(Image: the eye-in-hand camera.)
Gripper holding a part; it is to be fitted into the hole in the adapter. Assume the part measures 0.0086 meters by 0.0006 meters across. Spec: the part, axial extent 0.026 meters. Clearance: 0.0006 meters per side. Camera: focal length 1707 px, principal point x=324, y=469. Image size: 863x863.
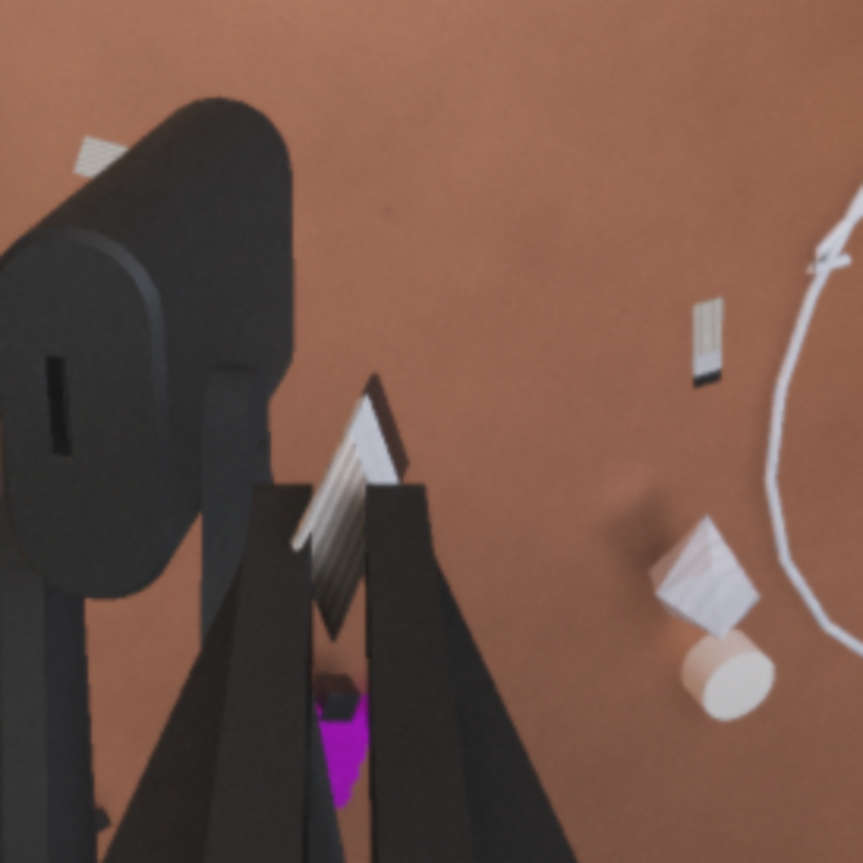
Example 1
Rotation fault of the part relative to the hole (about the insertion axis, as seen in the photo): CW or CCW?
CCW
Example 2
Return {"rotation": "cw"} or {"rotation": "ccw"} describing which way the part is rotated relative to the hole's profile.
{"rotation": "ccw"}
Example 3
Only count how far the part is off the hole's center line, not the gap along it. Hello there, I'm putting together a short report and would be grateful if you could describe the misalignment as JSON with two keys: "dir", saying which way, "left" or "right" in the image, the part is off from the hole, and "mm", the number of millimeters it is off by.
{"dir": "right", "mm": 33}
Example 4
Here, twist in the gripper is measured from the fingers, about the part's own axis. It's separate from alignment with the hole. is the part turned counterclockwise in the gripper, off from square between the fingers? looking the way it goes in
yes
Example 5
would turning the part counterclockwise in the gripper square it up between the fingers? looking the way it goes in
no
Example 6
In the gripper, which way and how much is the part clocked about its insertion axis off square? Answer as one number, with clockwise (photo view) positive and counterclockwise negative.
-19.1°
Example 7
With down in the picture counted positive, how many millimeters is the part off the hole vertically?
-6 mm
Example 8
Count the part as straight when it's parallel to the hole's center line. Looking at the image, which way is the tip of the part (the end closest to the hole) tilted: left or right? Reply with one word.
right
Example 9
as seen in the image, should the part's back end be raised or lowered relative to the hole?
it should be raised.
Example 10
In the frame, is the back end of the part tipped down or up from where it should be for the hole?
down
